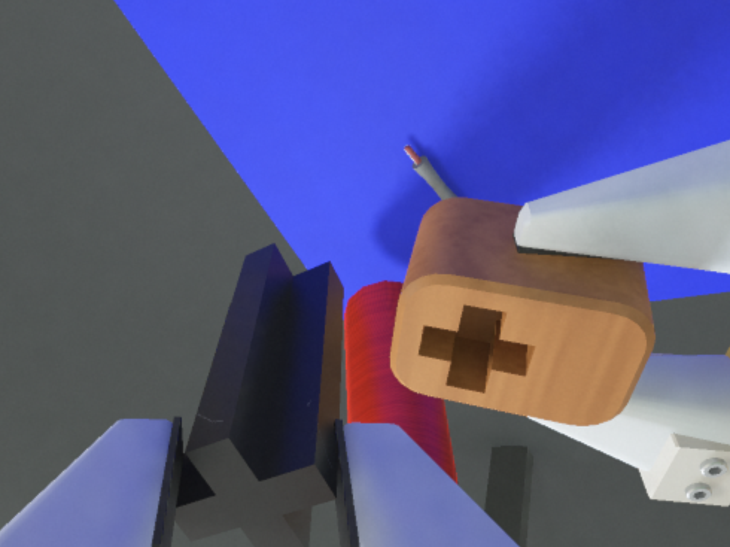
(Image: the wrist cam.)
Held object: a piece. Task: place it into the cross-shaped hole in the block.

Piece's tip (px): (286, 295)
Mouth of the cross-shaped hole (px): (474, 350)
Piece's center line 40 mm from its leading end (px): (256, 465)
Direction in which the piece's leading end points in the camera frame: [0.12, -0.53, 0.84]
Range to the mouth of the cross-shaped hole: 14.2 cm
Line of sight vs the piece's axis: 29°
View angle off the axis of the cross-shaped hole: 39°
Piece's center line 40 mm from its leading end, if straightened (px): (193, 484)
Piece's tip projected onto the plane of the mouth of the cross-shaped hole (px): (318, 228)

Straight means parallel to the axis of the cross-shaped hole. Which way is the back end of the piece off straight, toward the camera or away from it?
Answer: Toward the camera, by 9°.

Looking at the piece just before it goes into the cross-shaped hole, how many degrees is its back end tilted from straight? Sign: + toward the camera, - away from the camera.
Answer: +9°

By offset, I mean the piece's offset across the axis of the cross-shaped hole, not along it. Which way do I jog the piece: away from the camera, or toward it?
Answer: away

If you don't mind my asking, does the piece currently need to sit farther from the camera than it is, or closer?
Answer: farther

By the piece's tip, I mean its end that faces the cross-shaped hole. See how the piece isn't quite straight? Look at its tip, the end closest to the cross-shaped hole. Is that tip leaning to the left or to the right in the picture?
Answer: Left

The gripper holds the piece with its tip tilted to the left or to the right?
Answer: The tip is tilted to the left.

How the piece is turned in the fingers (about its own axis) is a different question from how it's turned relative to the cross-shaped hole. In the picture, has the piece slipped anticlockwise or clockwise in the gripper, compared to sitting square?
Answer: anticlockwise

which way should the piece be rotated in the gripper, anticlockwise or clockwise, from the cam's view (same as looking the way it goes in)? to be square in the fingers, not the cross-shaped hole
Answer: clockwise

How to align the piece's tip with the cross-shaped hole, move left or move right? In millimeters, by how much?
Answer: Right, 34.0 mm

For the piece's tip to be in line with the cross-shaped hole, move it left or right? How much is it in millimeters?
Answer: Right, 34.0 mm

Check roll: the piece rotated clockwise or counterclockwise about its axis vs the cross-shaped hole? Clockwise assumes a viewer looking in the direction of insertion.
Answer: Counterclockwise

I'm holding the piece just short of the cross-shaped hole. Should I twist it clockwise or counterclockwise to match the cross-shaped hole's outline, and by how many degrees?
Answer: Clockwise, 30 degrees.
